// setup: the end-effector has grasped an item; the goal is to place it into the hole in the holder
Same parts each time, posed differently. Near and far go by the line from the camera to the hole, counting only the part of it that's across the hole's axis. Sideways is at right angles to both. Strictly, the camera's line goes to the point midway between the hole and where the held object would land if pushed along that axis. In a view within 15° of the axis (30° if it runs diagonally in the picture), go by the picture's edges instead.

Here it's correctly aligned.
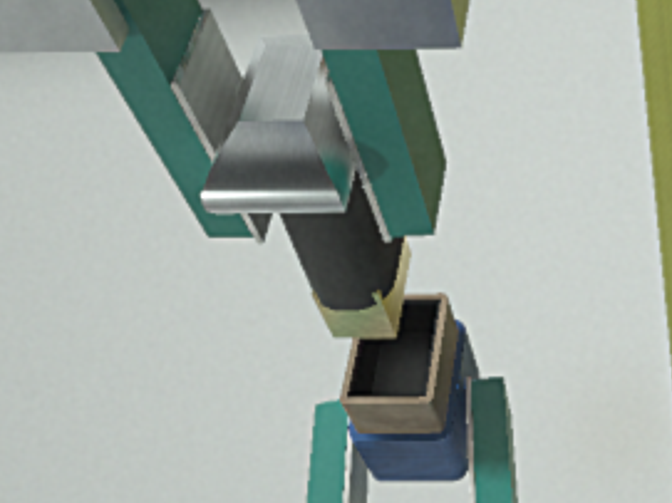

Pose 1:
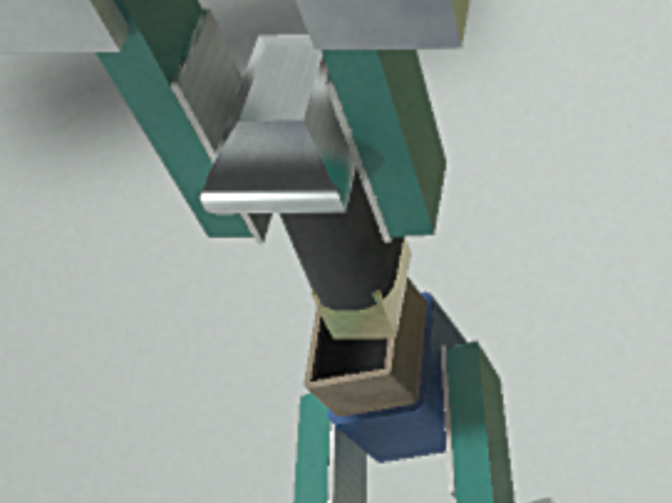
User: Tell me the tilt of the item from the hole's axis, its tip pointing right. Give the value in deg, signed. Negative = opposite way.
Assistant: -9.6

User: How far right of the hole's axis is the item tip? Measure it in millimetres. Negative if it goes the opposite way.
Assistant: 6

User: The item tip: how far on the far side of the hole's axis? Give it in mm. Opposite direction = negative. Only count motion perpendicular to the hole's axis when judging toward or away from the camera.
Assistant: -9

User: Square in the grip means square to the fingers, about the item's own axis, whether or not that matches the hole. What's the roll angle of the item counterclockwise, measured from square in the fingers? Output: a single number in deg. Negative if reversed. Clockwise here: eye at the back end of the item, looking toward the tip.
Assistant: 0.0

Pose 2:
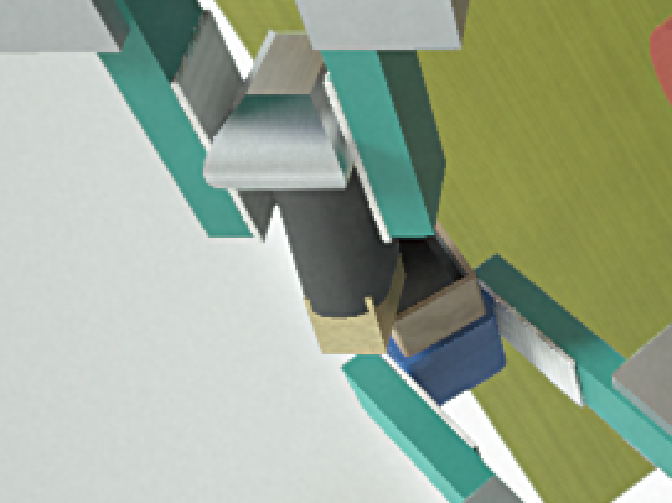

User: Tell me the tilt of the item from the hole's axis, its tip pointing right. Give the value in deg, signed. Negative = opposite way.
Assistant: -4.7

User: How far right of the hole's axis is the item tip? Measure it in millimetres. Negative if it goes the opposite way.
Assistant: -10

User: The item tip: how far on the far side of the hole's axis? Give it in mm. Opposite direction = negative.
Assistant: -10

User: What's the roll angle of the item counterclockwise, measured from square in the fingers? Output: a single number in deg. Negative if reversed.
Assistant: 0.1
